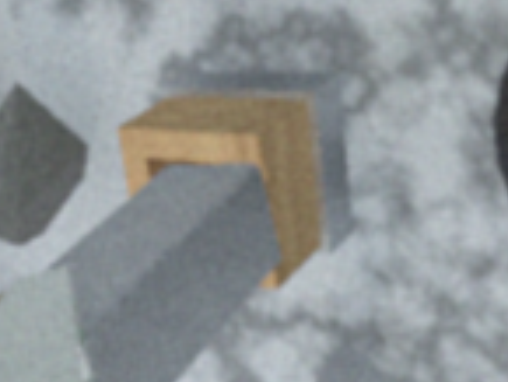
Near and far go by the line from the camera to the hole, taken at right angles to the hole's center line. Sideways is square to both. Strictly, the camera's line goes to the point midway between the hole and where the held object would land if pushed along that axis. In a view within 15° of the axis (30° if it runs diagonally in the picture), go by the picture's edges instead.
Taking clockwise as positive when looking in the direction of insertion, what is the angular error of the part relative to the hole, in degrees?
-5°
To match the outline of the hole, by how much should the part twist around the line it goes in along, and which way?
Clockwise, 5°.
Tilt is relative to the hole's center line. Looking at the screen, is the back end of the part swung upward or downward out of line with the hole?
downward
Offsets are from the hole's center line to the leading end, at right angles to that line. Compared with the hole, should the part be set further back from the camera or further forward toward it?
Further back
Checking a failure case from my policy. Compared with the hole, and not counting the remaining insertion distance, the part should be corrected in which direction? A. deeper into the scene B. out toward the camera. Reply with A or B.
A
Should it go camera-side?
No.
